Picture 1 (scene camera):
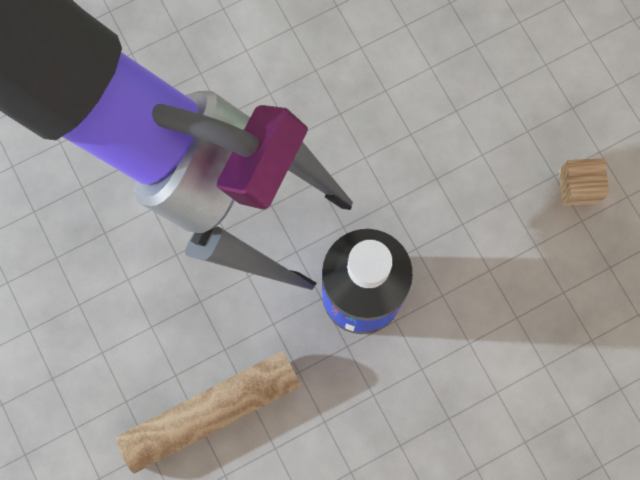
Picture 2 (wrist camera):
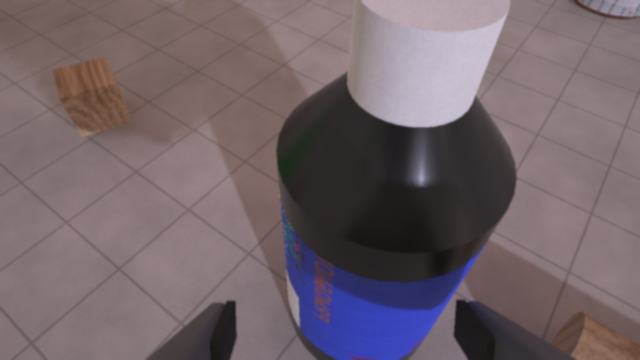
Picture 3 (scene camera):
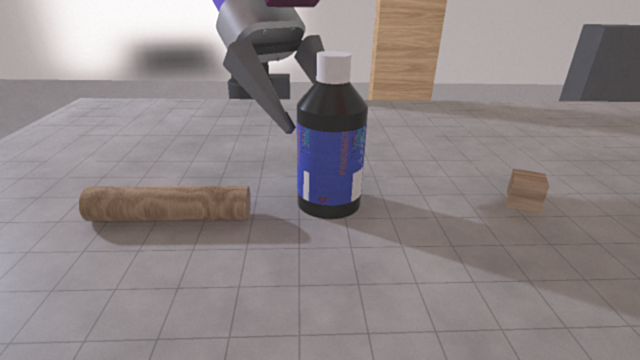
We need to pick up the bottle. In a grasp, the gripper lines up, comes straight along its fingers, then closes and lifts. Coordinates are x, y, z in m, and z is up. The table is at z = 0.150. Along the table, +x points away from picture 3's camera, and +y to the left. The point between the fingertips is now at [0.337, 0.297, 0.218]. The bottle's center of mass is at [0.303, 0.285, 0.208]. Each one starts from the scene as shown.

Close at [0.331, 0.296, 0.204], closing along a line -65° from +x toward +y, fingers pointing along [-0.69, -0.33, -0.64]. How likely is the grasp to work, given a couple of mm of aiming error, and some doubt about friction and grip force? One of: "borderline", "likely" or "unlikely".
unlikely

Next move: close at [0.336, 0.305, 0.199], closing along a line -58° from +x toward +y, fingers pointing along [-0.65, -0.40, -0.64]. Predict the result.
The fingers miss it, and close on air.

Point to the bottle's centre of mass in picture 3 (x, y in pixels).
[330, 147]
